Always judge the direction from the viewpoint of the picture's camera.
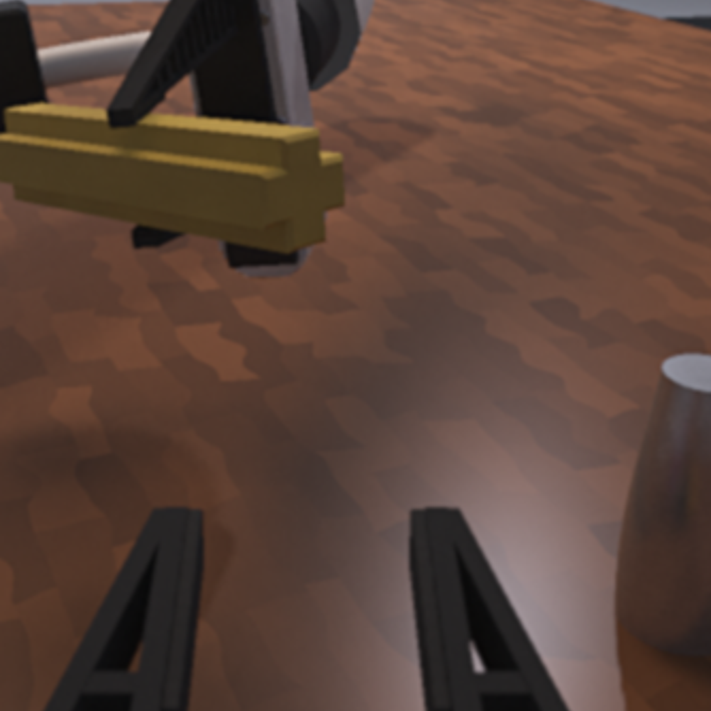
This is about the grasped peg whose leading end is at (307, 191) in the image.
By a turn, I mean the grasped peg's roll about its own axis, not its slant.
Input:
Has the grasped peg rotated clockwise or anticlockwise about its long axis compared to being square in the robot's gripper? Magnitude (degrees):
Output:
8° clockwise

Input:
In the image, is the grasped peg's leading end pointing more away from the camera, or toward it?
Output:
Toward
